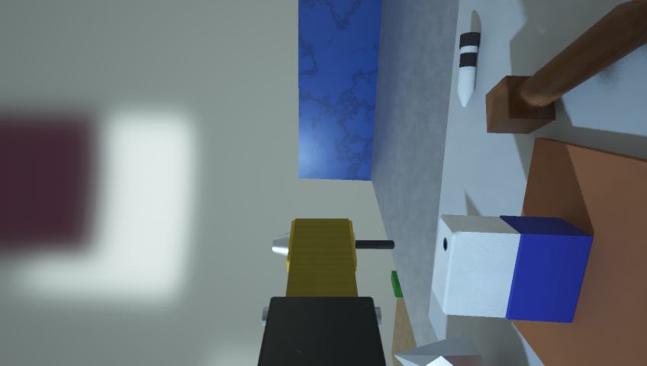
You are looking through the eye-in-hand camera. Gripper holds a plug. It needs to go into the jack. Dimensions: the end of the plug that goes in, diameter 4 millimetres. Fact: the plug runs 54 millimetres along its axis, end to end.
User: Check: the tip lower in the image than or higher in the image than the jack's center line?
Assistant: Lower
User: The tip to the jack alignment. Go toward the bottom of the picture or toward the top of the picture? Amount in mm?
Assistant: Up, 1 mm
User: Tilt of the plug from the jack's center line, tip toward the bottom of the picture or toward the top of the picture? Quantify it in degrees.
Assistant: Up, 2.3 degrees
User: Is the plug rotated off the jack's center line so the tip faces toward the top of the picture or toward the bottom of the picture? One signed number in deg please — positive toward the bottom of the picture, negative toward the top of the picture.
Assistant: -2.3
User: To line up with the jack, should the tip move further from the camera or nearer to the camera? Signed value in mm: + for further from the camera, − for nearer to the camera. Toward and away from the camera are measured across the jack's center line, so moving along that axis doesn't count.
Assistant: 2
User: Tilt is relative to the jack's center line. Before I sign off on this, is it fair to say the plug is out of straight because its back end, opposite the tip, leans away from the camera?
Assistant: No
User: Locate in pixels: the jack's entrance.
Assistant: [445, 244]
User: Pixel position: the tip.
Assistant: [394, 244]
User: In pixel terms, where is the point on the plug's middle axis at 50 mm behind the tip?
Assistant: [283, 244]
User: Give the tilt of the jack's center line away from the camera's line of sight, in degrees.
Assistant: 72.5 degrees
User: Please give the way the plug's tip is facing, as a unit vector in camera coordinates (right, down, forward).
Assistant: [1.00, 0.00, 0.00]
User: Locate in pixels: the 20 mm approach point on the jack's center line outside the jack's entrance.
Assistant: [400, 242]
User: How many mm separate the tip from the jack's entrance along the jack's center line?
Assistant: 23 mm
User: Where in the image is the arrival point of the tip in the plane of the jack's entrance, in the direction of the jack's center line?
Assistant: [446, 247]
